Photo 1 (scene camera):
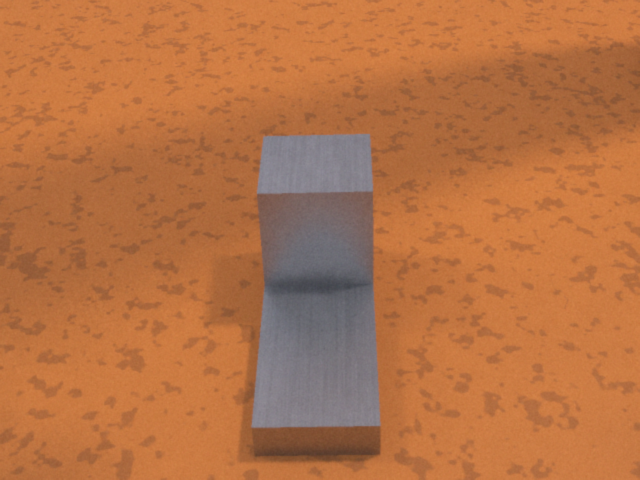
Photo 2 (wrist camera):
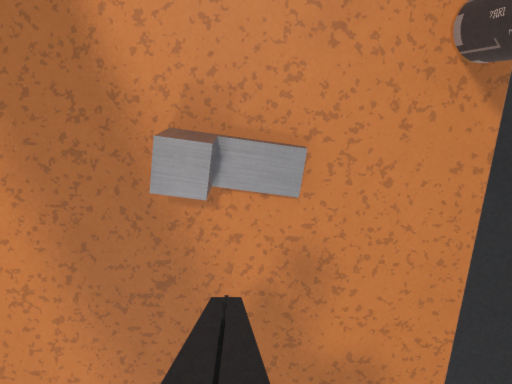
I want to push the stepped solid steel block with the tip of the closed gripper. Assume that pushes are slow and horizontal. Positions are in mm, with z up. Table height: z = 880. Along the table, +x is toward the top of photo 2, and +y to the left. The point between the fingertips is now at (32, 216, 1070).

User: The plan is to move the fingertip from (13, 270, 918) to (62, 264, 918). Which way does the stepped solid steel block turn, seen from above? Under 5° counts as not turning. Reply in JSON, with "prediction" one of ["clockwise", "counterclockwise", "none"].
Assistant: {"prediction": "clockwise"}
